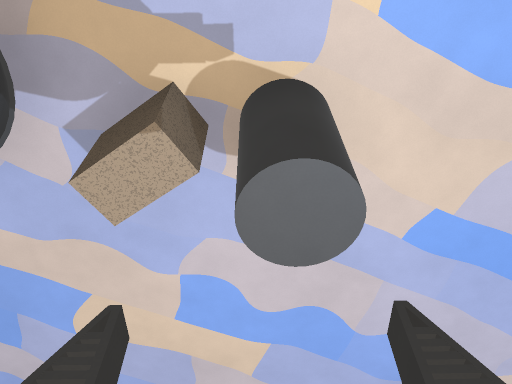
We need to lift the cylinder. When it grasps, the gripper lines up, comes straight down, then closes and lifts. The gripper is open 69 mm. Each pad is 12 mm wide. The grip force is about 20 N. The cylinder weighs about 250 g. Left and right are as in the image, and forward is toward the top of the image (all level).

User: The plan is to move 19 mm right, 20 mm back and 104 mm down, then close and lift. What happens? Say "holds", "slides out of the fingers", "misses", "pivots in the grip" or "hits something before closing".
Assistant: holds
